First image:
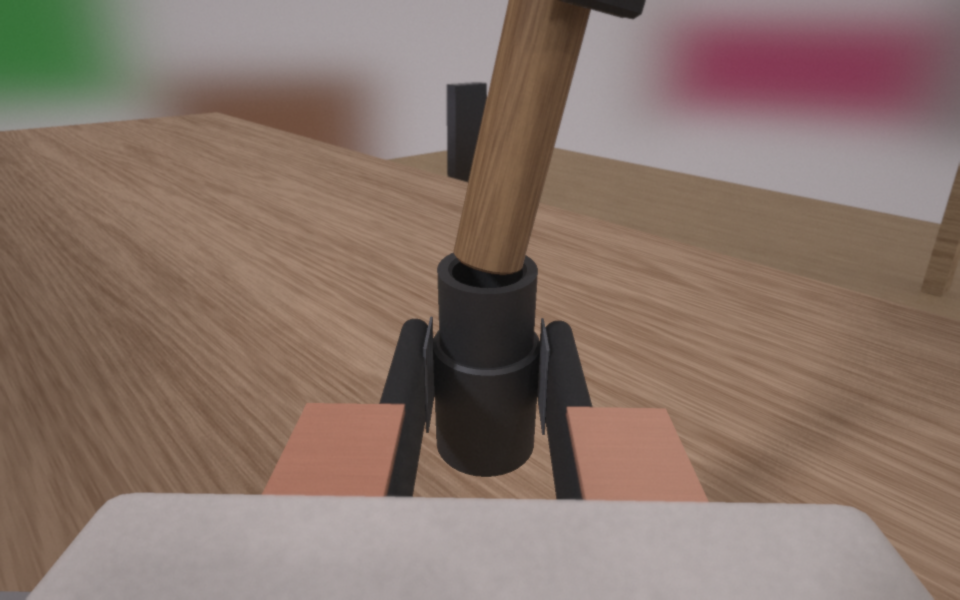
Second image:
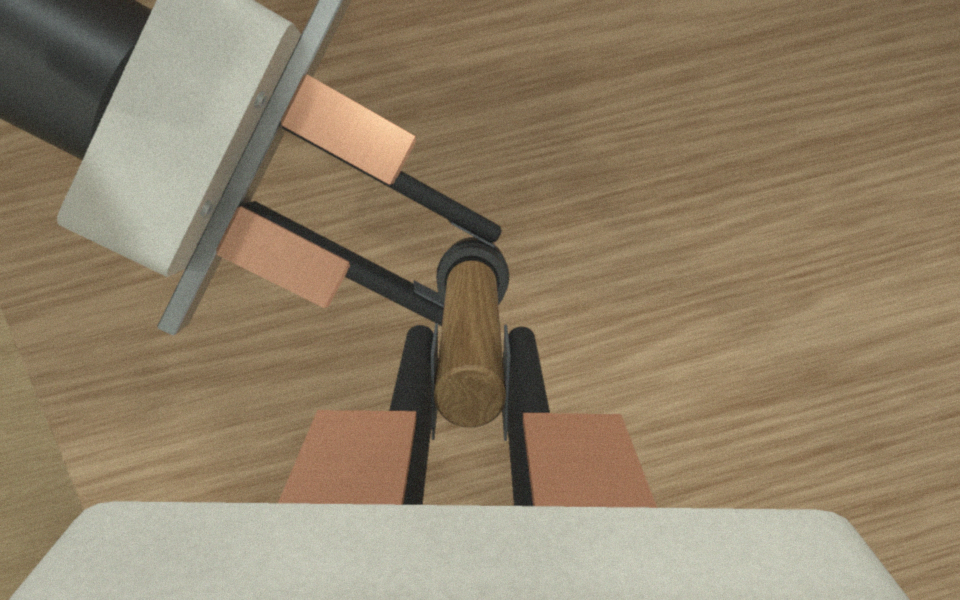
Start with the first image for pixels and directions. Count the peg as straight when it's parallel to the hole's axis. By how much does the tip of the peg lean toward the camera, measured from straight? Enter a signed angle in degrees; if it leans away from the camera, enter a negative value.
8°
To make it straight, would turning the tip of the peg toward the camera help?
No
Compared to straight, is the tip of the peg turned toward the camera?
Yes
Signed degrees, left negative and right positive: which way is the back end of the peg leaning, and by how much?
+12°
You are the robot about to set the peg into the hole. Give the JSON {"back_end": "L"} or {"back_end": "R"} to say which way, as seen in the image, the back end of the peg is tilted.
{"back_end": "R"}
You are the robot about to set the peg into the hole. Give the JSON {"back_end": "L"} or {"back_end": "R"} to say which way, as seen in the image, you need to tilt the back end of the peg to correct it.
{"back_end": "L"}
